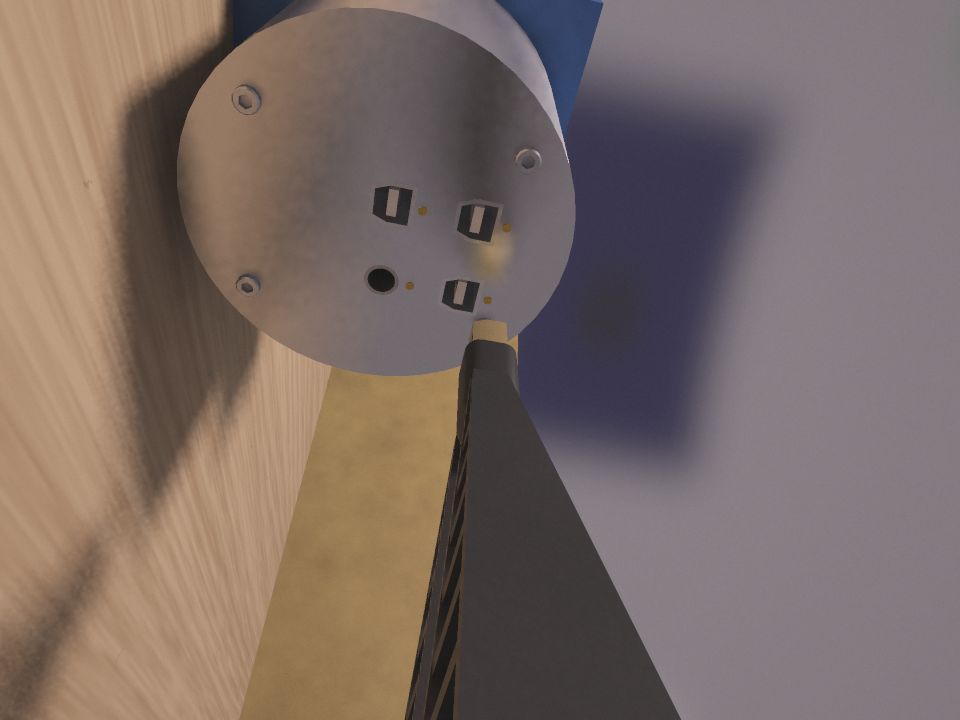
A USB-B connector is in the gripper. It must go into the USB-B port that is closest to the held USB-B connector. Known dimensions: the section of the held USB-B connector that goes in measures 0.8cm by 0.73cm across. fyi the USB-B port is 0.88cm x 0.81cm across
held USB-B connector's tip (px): (486,334)
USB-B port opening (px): (460,294)
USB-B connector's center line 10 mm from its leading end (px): (487,359)
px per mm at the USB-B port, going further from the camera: 3.5
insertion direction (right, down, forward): [0.01, -0.62, 0.78]
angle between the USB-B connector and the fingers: 0 degrees
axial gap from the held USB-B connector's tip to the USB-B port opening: 14.5 mm
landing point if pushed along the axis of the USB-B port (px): (487,299)
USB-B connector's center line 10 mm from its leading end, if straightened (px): (486,361)
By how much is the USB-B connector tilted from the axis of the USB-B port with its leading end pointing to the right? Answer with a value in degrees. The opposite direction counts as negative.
-1
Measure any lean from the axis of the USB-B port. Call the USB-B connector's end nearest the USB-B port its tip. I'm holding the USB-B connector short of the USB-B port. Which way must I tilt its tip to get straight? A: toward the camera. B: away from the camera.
A
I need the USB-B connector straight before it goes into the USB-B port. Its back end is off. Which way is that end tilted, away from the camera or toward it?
Toward the camera.
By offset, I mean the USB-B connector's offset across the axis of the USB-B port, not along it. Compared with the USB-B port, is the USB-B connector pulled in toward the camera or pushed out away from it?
Pushed out
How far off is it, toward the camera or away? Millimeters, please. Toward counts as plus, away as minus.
-0.9 mm
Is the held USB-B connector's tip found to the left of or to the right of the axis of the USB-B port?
right
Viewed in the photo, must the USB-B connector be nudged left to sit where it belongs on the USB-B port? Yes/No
Yes
